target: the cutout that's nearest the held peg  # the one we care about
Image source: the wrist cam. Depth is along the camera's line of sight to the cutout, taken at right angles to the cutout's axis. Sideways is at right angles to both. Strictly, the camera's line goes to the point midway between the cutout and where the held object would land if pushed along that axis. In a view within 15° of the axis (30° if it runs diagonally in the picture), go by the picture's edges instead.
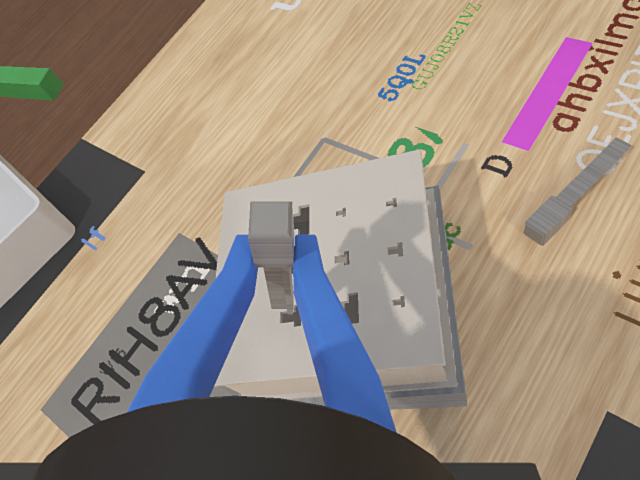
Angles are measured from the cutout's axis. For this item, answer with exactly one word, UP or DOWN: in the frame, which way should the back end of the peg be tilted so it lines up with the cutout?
DOWN
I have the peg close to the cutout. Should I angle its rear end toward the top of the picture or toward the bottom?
Bottom
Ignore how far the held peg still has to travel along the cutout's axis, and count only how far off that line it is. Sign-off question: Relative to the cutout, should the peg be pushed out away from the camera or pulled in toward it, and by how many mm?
Out away from the camera, 3.6 mm
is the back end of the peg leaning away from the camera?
no
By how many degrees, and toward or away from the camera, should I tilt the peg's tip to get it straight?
17 degrees, toward the camera.
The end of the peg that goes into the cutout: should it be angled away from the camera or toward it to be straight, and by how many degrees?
Toward the camera, 17°
